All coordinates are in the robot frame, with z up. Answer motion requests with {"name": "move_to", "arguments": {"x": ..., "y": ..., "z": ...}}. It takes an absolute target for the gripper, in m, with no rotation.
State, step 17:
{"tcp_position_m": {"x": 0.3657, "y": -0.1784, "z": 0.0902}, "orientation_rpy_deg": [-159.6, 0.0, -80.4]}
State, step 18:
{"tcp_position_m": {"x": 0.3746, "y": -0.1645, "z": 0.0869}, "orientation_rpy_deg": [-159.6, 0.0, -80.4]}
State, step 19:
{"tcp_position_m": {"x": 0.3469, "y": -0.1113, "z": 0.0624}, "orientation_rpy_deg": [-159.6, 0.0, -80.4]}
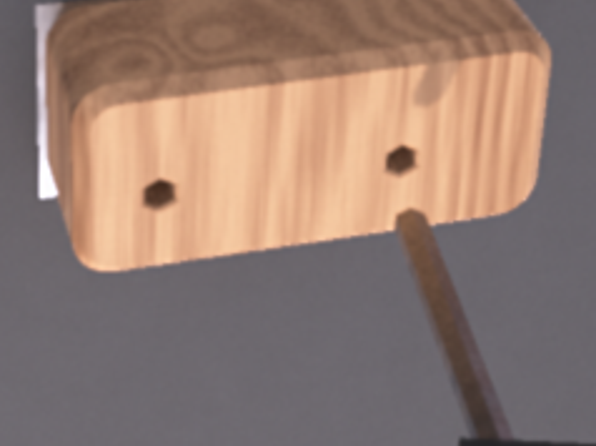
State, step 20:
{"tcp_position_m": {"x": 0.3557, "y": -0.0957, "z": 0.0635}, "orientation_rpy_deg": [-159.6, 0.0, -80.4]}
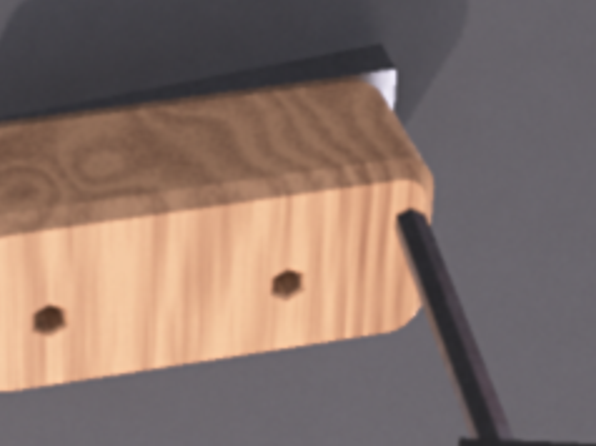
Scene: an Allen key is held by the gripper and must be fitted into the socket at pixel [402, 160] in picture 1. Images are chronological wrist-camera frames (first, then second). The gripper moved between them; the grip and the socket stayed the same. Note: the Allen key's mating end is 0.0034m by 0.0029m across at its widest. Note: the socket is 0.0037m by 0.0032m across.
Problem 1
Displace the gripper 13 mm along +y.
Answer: {"name": "move_to", "arguments": {"x": 0.3557, "y": -0.0827, "z": 0.0635}}
